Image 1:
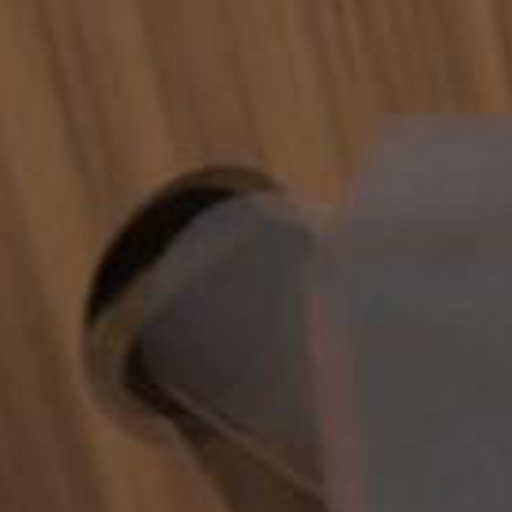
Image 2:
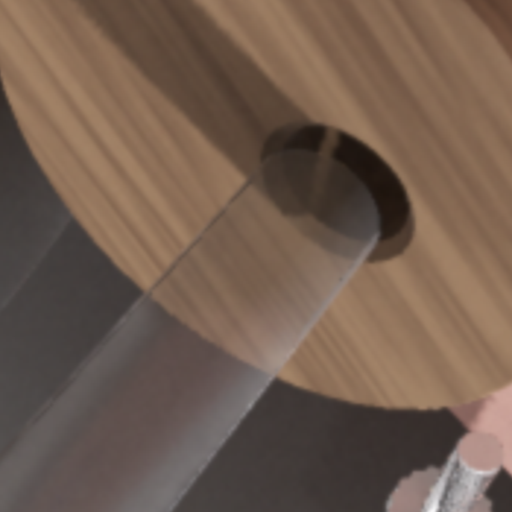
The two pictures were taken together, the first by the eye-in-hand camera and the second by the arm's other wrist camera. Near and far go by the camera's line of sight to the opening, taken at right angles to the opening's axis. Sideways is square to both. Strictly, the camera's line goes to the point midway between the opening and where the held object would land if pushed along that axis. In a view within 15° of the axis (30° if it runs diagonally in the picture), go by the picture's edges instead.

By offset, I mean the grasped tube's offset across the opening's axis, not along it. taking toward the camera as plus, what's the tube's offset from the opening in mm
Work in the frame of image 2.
-2 mm

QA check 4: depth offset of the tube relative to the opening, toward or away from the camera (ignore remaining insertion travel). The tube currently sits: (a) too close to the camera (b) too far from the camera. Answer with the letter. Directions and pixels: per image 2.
b

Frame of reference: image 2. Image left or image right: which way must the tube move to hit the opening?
Image right

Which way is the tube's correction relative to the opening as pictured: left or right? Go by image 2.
Right

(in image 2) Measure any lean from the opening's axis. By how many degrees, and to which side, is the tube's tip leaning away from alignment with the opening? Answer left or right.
2 degrees, left

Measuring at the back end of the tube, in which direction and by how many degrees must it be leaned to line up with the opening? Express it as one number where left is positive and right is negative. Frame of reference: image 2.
+2°

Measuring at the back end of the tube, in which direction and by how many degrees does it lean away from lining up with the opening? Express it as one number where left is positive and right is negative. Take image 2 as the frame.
-2°

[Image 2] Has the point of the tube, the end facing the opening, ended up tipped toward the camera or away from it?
Away from it

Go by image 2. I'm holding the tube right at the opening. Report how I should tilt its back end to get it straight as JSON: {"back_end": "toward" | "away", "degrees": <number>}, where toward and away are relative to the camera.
{"back_end": "away", "degrees": 10}
